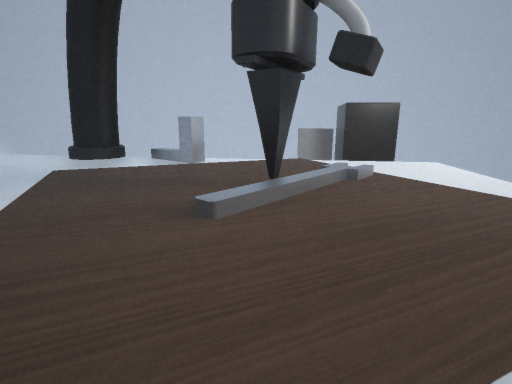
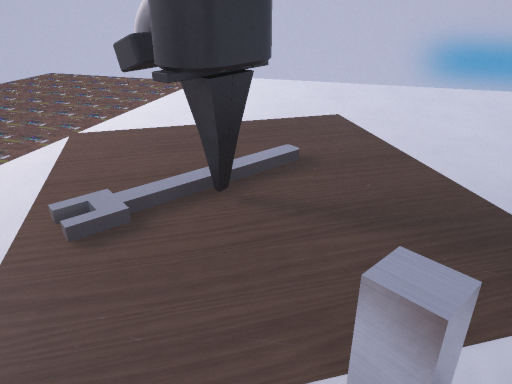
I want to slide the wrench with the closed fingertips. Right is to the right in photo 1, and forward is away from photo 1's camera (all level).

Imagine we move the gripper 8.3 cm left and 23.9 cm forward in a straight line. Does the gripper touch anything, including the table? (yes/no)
no
